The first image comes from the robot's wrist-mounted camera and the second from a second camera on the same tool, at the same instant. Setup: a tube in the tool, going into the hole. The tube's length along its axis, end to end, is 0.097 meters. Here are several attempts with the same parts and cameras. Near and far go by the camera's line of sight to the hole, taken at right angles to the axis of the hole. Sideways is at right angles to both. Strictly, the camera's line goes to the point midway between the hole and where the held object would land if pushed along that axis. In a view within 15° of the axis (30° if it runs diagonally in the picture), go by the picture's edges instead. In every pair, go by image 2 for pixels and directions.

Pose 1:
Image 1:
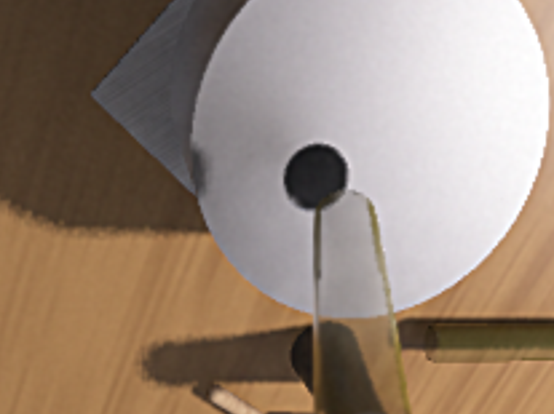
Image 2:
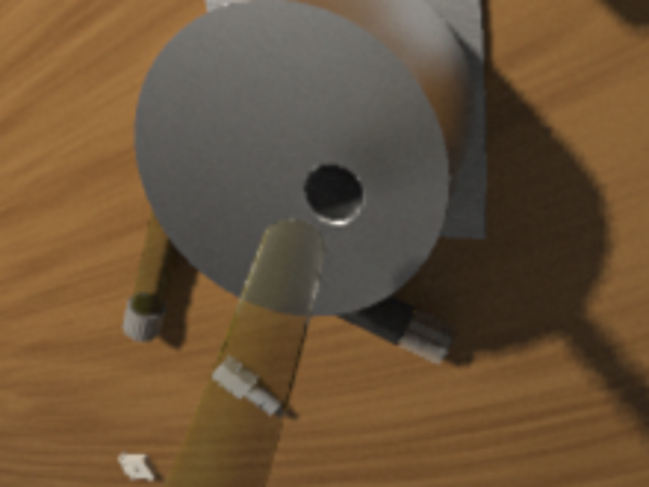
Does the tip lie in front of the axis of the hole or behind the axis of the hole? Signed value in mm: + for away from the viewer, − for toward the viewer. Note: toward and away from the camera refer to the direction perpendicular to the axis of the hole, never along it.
-0.5
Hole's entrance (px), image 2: (332, 194)
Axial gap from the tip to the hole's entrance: 23.3 mm

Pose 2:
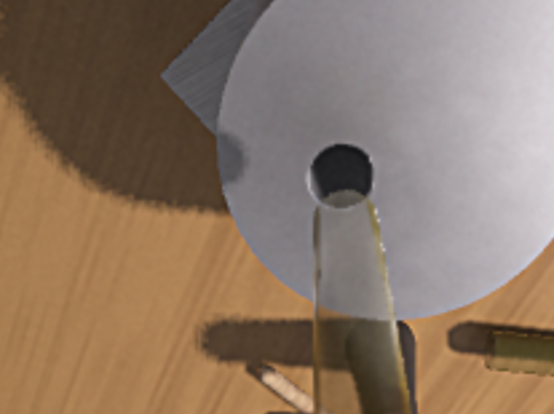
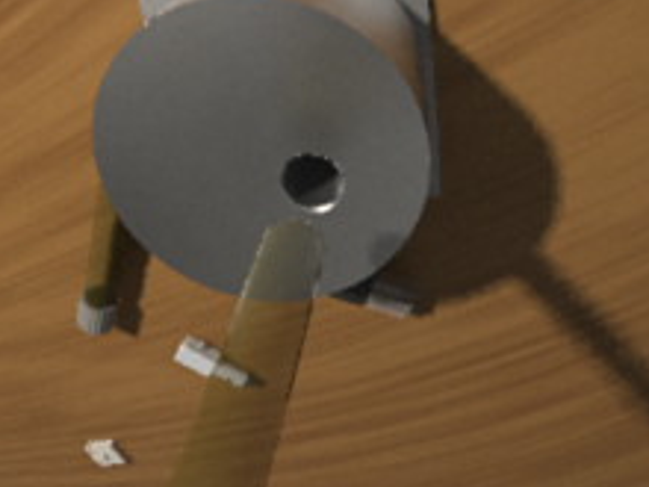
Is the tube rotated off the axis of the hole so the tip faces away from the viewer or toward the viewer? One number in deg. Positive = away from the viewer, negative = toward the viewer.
0.0
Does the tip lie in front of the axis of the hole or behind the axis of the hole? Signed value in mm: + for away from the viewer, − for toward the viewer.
0.0
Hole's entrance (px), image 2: (312, 182)
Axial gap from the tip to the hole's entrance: 22.4 mm

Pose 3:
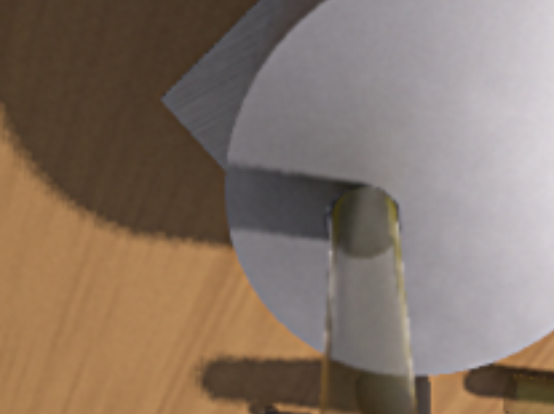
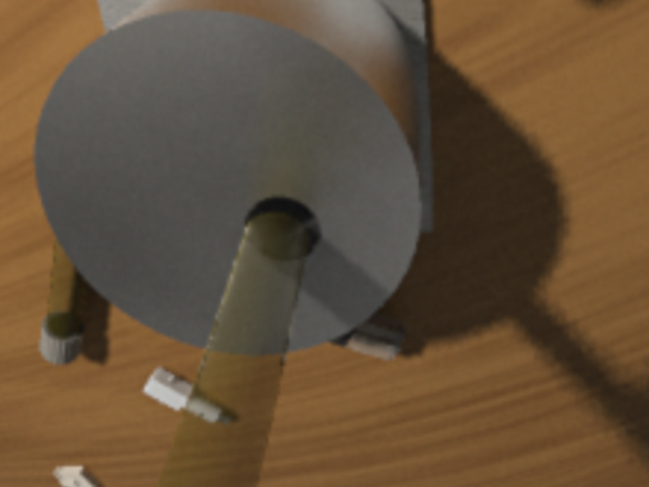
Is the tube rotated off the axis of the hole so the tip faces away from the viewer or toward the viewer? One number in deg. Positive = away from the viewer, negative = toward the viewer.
-0.2
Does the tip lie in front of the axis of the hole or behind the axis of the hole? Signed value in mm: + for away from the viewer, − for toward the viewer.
1.4
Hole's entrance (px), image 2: (282, 229)
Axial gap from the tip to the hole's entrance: 0.4 mm

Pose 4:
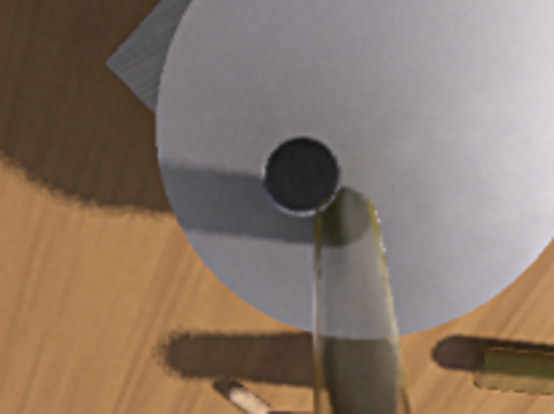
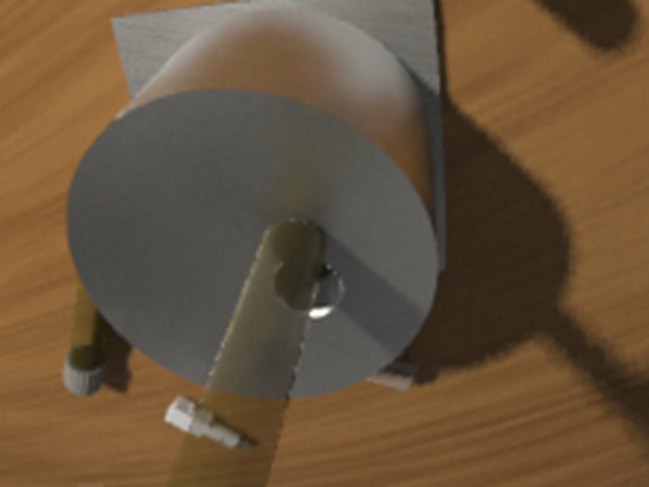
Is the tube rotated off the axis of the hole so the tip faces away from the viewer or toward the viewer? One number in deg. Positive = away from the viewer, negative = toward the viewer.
0.0
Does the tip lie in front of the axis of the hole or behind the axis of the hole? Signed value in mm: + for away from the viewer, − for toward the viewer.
-10.3
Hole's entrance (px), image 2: (306, 287)
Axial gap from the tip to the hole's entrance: 0.6 mm

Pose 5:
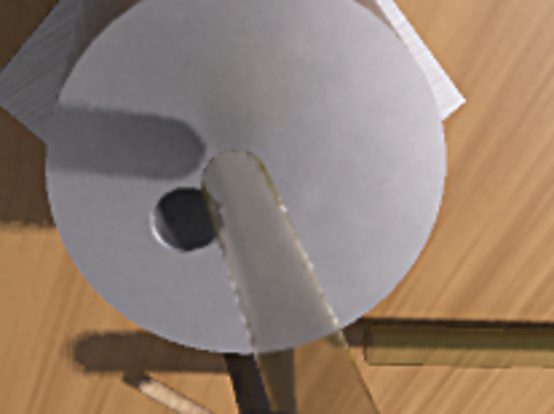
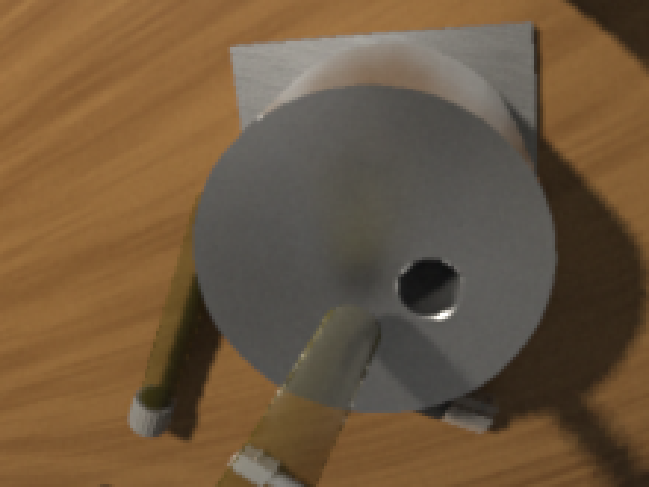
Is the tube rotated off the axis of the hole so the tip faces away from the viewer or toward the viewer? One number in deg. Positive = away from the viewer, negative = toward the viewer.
4.0
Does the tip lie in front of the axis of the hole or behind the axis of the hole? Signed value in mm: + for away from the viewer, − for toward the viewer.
6.0
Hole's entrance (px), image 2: (430, 289)
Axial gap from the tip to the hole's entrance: 9.8 mm
